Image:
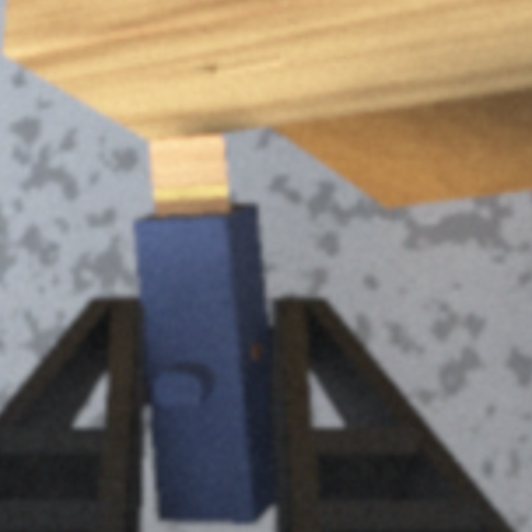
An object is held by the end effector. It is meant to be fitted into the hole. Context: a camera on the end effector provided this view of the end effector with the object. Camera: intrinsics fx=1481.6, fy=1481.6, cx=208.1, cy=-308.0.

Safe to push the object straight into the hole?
Not yet. Tilt the object's tail end 5.4° left and 21.3° closer to the camera, pivoting on its tip. Roll it 2.5° counterclockwise, as seen from its tail end. Shift the object 4 mm right and 13 mm closer to the camera. Then slide it straight in.
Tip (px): (189, 136)
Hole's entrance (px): (241, 65)
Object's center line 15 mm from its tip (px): (206, 330)
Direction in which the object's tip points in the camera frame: [-0.10, -0.97, 0.22]
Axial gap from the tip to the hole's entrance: 2 mm
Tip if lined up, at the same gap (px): (241, 85)
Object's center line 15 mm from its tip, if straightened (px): (188, 331)
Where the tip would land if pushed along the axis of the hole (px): (189, 118)
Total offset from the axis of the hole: 13 mm
